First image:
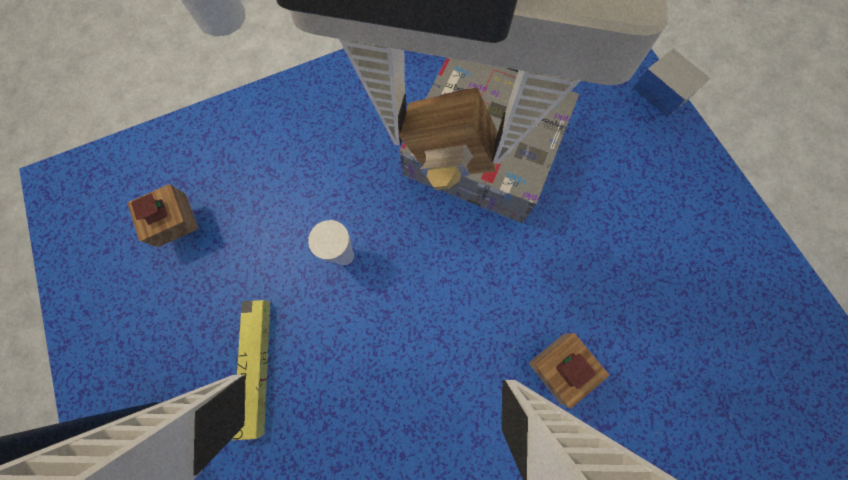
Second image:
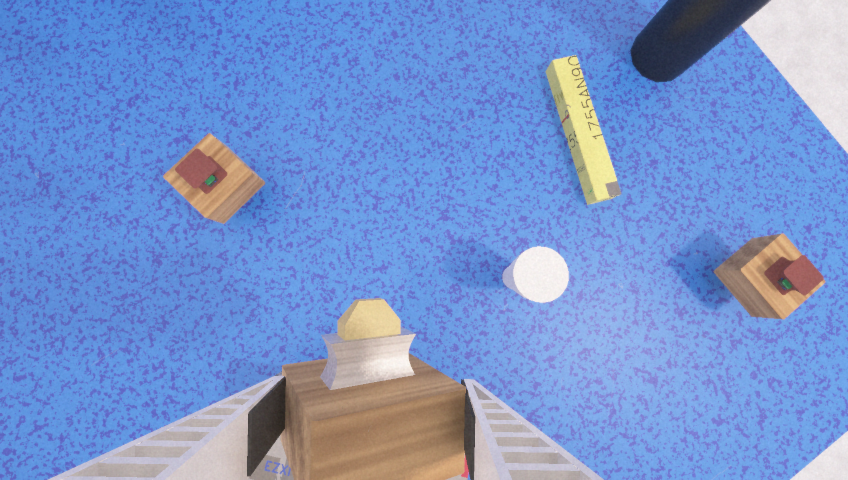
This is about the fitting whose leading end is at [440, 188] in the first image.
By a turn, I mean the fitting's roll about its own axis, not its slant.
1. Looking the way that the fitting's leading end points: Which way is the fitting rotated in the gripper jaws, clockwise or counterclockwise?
clockwise
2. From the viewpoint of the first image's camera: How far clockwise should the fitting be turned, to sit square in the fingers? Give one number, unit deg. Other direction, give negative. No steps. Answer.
29
